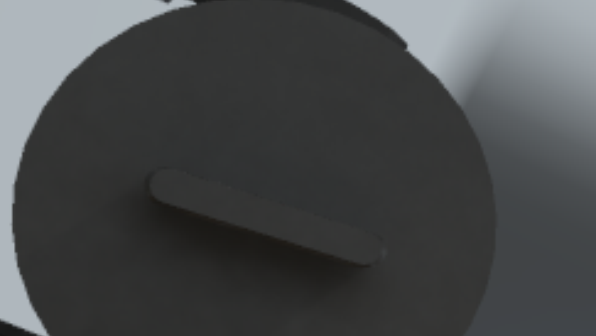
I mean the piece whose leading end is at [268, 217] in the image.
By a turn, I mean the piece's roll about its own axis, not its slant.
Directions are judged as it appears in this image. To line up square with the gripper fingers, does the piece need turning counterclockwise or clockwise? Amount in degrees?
Clockwise, 9°

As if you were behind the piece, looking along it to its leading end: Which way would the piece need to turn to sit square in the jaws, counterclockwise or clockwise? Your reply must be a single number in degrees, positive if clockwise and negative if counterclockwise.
-9

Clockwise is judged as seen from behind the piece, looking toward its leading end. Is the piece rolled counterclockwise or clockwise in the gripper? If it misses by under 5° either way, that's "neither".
Clockwise

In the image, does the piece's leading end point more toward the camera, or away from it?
Toward

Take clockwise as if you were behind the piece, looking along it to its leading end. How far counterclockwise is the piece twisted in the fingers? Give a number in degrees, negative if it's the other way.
-9
